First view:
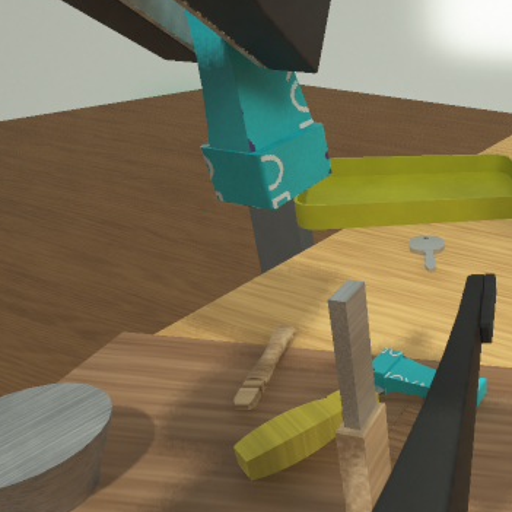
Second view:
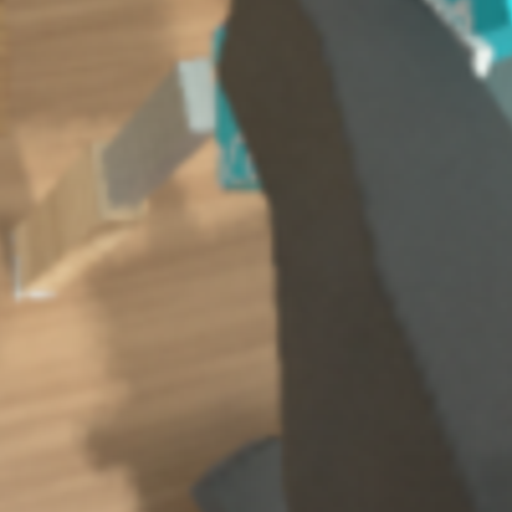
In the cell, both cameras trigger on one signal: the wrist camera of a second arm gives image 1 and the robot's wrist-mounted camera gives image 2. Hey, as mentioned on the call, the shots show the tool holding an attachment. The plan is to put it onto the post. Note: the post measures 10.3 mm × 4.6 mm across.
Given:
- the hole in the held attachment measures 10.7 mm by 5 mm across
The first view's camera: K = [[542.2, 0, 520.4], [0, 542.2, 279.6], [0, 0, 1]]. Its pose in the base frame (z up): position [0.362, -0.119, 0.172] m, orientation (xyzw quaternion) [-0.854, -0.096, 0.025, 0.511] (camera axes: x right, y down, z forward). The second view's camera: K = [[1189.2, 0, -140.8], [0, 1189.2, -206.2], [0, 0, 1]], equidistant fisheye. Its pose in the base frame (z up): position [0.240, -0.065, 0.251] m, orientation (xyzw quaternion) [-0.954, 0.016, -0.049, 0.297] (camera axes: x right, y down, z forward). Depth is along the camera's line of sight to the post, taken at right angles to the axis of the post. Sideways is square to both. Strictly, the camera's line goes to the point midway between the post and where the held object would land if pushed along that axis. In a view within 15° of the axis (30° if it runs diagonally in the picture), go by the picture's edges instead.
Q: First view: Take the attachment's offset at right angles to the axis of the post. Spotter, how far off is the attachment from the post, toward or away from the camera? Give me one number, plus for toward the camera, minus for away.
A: +8.2 mm

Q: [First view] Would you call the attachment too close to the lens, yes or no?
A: Yes

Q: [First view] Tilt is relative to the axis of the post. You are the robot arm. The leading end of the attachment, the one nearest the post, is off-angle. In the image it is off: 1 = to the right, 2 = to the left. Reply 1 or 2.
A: 1

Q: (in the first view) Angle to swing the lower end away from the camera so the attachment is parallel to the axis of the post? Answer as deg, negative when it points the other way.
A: -4

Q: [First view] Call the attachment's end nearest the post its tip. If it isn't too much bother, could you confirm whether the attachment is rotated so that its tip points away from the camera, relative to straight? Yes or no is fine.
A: Yes

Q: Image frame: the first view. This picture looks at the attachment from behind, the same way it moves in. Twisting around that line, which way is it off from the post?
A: Clockwise.

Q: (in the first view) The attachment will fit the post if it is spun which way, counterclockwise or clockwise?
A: counterclockwise
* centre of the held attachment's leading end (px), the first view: (278, 186)
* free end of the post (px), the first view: (346, 290)
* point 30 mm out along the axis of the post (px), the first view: (332, 169)
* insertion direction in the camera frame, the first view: [-0.05, 0.88, 0.48]
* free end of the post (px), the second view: (200, 94)
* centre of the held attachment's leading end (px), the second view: (269, 109)
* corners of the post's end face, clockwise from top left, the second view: (178, 61), (208, 59), (222, 128), (191, 131)
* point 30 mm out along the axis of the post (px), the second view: (285, 1)
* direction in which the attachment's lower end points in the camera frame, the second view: [-0.06, 0.49, 0.87]
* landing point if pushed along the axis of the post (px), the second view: (182, 186)
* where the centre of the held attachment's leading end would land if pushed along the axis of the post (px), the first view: (299, 314)
